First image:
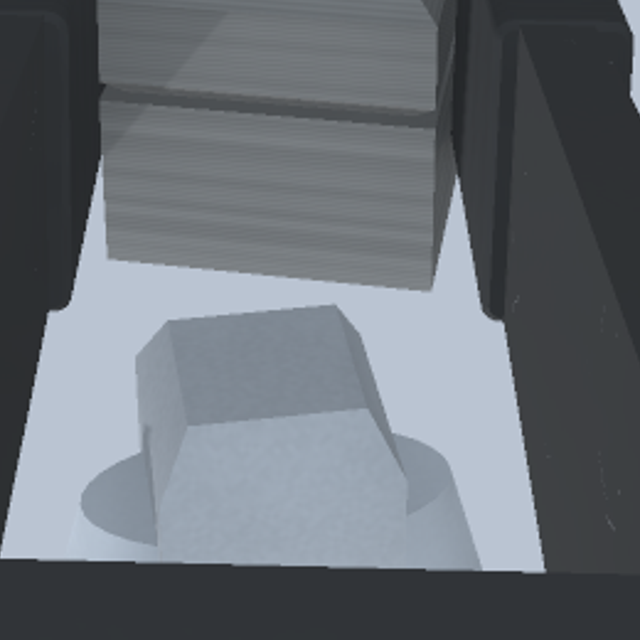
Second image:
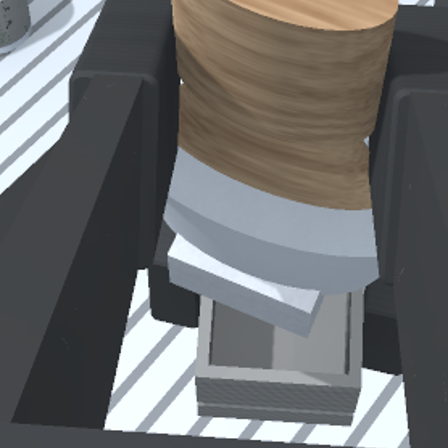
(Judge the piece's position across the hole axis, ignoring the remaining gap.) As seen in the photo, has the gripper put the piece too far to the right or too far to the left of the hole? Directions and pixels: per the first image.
It has put it too far to the left.
